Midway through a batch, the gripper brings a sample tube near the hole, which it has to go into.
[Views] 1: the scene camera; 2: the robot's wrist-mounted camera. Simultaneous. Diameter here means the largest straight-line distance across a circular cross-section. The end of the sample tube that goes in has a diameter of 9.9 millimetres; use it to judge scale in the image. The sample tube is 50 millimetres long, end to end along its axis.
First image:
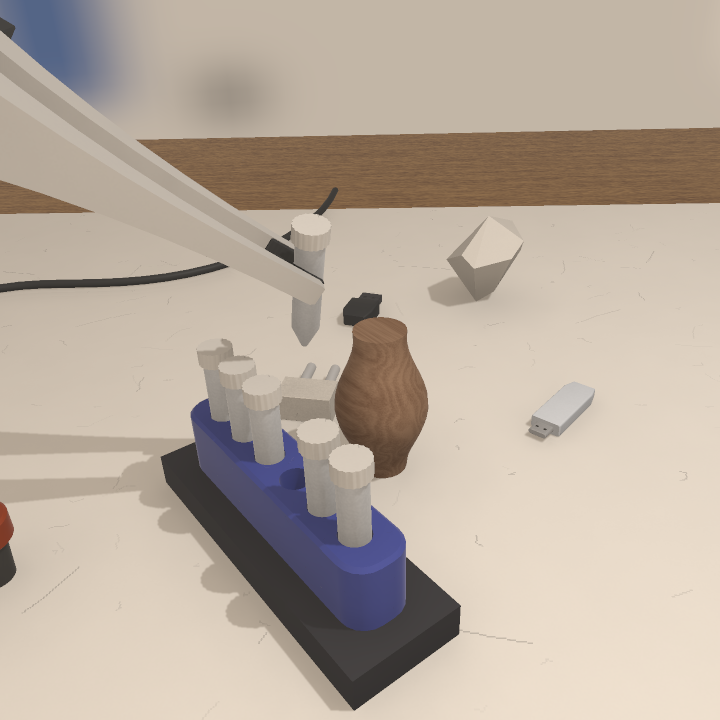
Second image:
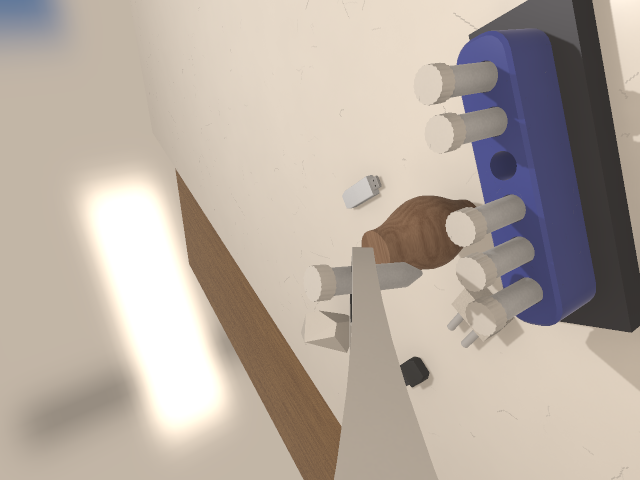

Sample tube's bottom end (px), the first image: [304, 344]
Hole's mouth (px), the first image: [295, 478]
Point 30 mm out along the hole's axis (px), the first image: [287, 401]
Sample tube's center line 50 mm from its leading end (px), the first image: [311, 224]
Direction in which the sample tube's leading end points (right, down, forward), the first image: [-0.10, 0.72, 0.68]
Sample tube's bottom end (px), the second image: [420, 273]
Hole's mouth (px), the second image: [503, 165]
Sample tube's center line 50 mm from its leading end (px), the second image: [312, 283]
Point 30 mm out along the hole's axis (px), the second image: [445, 183]
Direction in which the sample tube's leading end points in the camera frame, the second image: [0.86, -0.03, 0.51]
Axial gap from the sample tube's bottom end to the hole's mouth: 24.7 mm
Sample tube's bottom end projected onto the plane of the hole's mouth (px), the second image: [461, 254]
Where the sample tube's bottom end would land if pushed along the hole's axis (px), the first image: [309, 401]
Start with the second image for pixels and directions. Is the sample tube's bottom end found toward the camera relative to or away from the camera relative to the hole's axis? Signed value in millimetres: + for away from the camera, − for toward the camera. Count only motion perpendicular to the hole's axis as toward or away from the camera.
34.8
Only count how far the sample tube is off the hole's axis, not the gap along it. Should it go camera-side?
Yes.
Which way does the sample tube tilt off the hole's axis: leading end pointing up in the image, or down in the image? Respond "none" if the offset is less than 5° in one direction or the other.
Down
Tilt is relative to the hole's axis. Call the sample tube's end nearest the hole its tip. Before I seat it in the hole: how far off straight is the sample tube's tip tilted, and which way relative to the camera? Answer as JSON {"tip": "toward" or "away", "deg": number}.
{"tip": "away", "deg": 5.2}
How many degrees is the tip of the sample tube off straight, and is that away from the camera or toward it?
5.2°, away from the camera
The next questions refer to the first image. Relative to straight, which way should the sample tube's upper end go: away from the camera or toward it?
Its upper end should go away from the camera.
